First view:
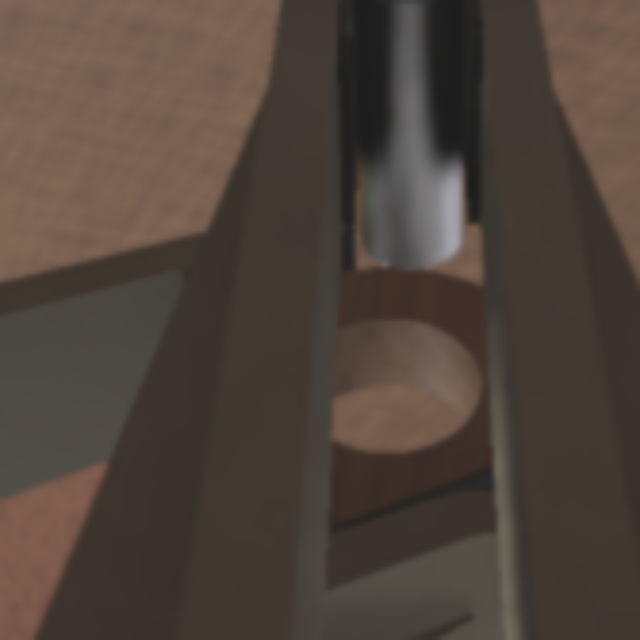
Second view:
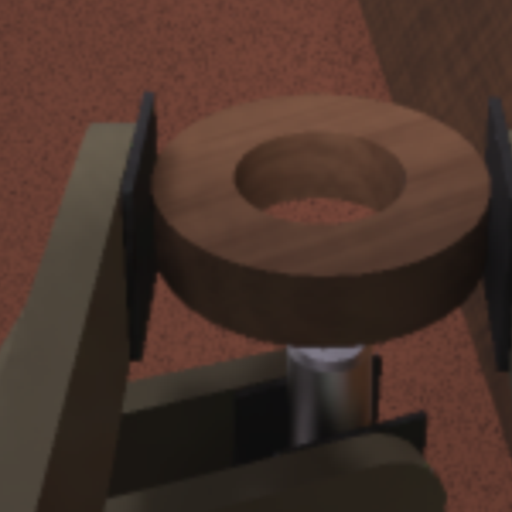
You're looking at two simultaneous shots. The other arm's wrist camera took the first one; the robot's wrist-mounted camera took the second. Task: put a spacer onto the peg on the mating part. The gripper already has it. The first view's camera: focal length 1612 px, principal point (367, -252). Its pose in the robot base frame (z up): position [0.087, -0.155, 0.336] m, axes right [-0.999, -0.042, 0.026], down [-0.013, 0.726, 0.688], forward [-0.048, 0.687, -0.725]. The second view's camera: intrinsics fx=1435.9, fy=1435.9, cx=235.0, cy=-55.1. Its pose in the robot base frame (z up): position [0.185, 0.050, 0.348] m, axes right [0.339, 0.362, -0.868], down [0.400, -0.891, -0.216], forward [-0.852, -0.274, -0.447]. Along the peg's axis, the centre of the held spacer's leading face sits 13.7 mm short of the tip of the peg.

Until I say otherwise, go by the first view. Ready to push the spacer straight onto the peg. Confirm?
Yes. It's lined up and straight, so guide it straight on.
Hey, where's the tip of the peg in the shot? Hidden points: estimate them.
(410, 242)
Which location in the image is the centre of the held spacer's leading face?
(388, 382)
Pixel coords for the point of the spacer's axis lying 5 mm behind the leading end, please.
(388, 425)
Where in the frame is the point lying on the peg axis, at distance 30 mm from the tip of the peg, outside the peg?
(410, 499)
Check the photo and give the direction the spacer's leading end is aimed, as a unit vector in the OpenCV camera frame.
[-0.02, -0.94, -0.35]
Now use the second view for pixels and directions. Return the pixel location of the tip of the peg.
(329, 337)
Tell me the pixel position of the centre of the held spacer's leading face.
(319, 244)
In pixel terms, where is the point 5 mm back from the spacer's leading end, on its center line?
(319, 201)
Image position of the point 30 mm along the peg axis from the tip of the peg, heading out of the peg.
(332, 86)
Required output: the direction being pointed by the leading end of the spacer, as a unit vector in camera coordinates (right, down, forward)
[0.02, 0.92, 0.39]
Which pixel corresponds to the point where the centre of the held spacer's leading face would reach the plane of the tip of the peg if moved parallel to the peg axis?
(318, 355)
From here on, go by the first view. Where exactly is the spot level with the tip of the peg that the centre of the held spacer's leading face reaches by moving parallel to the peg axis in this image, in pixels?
(387, 258)
